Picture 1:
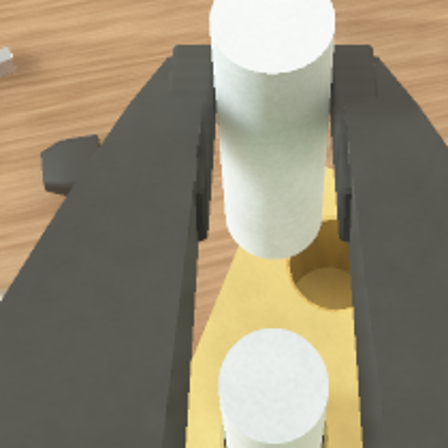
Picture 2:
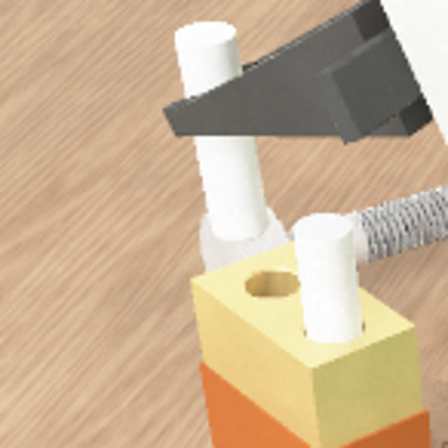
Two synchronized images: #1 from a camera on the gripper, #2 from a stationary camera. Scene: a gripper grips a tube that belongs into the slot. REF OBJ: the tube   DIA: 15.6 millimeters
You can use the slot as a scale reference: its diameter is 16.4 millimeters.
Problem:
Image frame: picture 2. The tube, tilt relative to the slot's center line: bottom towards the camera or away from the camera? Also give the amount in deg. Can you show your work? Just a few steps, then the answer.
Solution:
If it were straight, the tube would be seen about 62° from end-on
It's seen about 63° from end-on
Its rear end leans 63 - 62 = 1° away from the camera, so its bottom points towards the camera
Answer: 1° towards
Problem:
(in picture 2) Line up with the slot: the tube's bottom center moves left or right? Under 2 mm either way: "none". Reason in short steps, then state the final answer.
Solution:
Bottom at (241, 229), slot at (273, 282)
Gap along the axis ≈ 22.3 mm
Pushed straight in, it lands at (251, 300)
Its miss has a component of 24.0 px left
Scale that way ≈ 3.58 px/mm
Offset = 24.0 / 3.58 = 6.7 mm
Answer: Right
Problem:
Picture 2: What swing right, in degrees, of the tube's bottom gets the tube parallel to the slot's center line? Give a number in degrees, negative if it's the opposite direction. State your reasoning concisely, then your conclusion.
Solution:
Bottom at (241, 229)
50 mm back along its center line: (209, 55)
If it were straight, that would be at (216, 57)
The difference has a component of 6.9 px left
At about 3.91 px/mm, that's 6.9 / 3.91 = 1.8 mm
Its rear end leans asin(1.8 / 50) = 2° that way, so its bottom points right
Answer: -2
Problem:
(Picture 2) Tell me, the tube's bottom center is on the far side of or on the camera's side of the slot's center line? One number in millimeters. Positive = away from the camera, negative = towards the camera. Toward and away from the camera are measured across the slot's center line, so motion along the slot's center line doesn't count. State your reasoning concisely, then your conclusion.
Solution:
Picture 2: bottom at (241, 229), slot at (273, 282)
Picture 1: bottom at (273, 215), slot at (335, 262)
Let g be the gap along the axis, d the offset away from picture 2's camera, and s the offset to the right in picture 2
s ≈ -6.7 mm
In picture 2 it looks 15.1 mm out along the axis: 0.87 g + 0.5 d = 15.1
In picture 1 it looks -10.7 mm across the axis (right is positive): 0.66 d + 0.75 s = -10.7
Solving: g = 22.3 mm, d = -8.6 mm
Answer: -8.6
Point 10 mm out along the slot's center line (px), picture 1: (337, 241)
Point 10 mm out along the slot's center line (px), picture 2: (269, 251)
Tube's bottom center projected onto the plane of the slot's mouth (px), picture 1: (274, 264)
